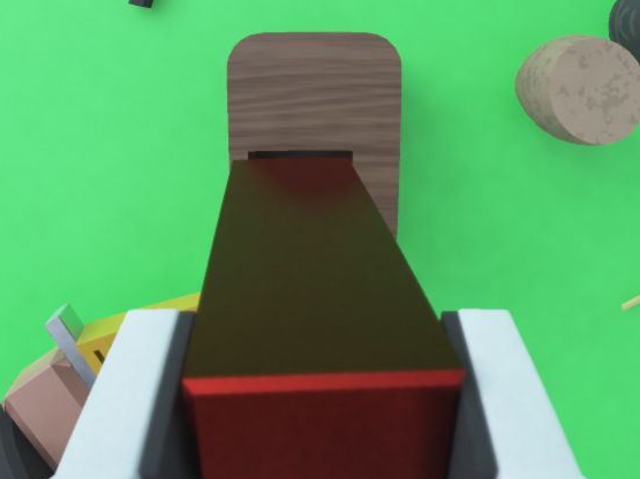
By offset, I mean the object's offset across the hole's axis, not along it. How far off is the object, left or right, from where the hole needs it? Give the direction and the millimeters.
2 mm left
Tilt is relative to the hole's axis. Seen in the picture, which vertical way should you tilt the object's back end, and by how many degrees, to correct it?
Up, 5°
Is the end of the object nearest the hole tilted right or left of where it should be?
left
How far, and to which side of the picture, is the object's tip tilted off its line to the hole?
4° to the left
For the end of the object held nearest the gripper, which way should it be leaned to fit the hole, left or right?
left
